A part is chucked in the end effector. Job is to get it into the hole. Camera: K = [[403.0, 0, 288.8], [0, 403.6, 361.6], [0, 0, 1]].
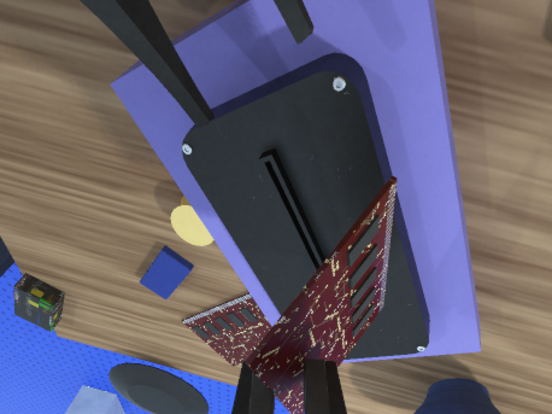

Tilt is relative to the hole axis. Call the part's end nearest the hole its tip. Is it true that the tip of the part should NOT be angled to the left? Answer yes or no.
no
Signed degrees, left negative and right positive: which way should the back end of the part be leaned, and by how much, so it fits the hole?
+23°
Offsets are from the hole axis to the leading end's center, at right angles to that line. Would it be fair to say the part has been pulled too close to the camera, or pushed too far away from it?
pulled
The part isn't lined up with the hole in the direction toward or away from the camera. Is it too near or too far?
Too near
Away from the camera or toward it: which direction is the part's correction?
Away from the camera.
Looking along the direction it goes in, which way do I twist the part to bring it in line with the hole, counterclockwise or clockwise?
Twist it 24° counterclockwise.
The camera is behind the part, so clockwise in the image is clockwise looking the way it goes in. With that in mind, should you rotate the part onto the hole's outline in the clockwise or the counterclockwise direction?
Rotate it in the counterclockwise direction.
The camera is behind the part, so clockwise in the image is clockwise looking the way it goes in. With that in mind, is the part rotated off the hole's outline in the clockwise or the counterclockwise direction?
It's rotated off in the clockwise direction.
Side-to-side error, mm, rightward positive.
33.5 mm
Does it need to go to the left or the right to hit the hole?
left
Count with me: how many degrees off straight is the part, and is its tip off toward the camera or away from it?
24 degrees, toward the camera.
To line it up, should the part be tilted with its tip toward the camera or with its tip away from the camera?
Tilt it 24° with its tip away from the camera.
